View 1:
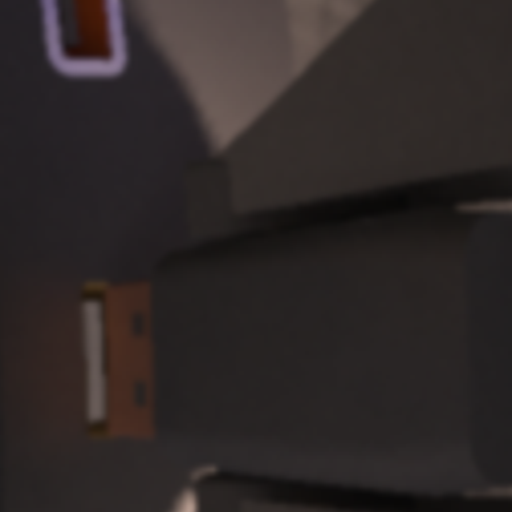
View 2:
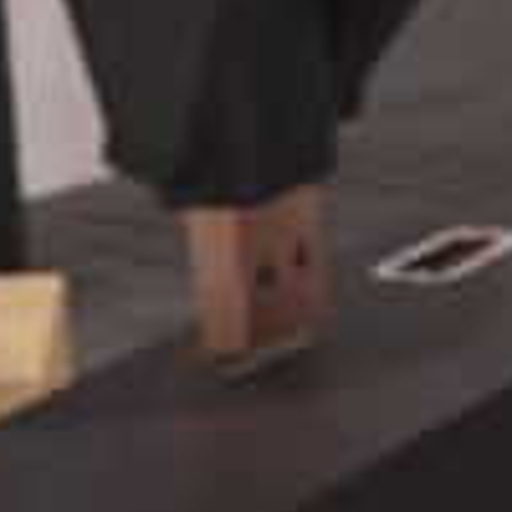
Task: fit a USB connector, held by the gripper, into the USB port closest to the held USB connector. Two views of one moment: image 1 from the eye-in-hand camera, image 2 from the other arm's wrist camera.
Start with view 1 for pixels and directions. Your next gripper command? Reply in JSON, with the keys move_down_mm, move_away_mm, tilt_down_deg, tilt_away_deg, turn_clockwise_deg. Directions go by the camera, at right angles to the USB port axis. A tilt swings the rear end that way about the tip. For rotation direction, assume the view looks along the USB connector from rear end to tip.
{"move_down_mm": 0.1, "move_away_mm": -1.1, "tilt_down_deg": 0, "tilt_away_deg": 4, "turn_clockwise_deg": -1}
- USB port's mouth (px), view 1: [109, 360]
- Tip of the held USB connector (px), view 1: [129, 359]
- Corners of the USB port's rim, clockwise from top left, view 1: [81, 285], [130, 284], [135, 435], [86, 438]
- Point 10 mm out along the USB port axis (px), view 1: [176, 358]
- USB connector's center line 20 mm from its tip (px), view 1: [263, 355]
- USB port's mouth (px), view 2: [257, 353]
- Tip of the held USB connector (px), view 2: [268, 336]
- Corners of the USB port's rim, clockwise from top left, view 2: [189, 372], [272, 330], [324, 335], [242, 377]
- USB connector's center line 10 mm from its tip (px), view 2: [252, 213]
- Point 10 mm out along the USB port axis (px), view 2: [248, 231]
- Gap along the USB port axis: 1.5 mm
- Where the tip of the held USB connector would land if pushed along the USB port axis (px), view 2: [269, 354]
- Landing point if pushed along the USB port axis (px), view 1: [119, 359]

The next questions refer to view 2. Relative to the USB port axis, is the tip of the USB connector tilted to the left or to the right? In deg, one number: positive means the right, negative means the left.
3.1

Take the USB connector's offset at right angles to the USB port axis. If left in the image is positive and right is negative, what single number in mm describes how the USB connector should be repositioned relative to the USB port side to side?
+0.9 mm

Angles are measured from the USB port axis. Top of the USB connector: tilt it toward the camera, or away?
Toward
